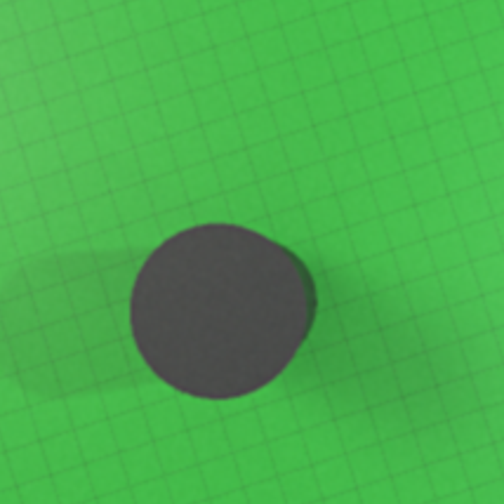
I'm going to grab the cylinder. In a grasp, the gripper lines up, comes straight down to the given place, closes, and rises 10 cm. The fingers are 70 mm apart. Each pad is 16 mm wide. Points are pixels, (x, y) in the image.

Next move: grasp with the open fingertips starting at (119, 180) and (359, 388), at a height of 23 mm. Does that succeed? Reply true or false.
true
